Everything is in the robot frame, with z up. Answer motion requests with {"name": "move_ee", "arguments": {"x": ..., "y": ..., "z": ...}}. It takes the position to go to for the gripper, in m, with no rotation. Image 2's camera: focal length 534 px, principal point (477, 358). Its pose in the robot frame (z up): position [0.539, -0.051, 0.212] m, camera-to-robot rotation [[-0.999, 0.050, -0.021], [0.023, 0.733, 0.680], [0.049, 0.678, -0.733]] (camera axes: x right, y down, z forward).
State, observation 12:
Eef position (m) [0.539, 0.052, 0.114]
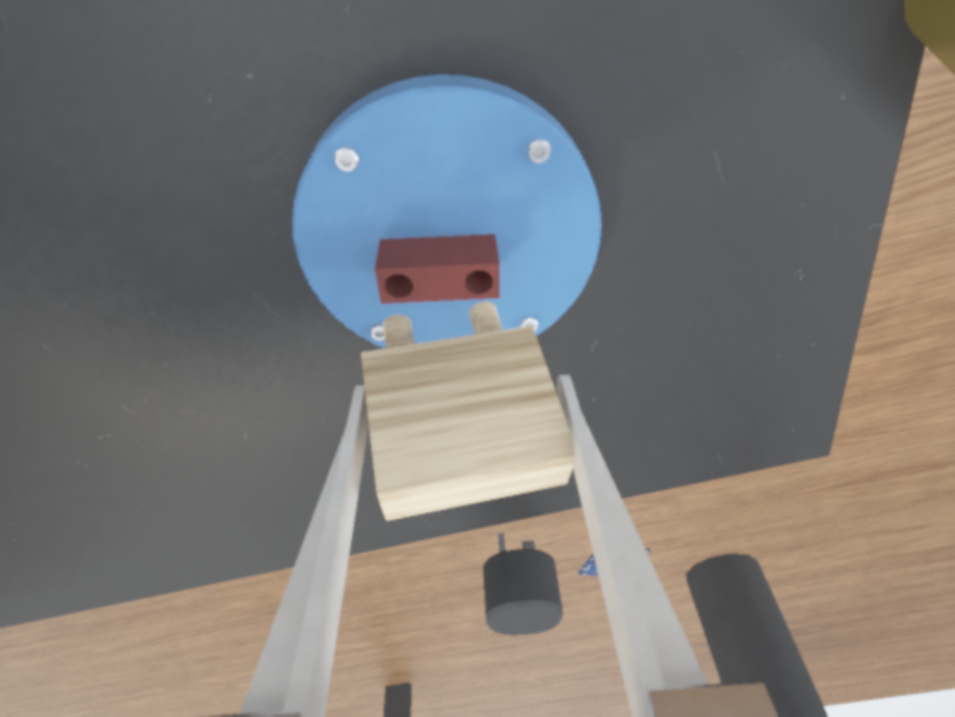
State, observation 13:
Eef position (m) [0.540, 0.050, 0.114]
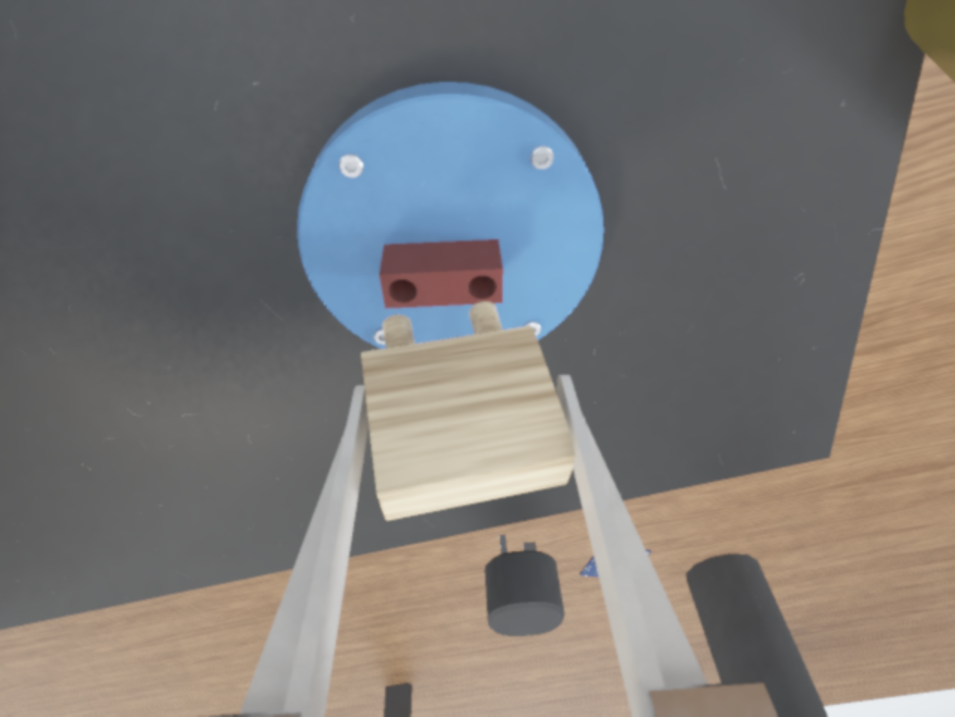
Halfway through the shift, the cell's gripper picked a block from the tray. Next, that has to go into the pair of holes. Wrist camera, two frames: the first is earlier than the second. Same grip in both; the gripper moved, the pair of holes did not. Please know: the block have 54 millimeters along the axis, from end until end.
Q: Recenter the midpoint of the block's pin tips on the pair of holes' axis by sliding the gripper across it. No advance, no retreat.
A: {"name": "move_ee", "arguments": {"x": 0.539, "y": 0.052, "z": 0.114}}
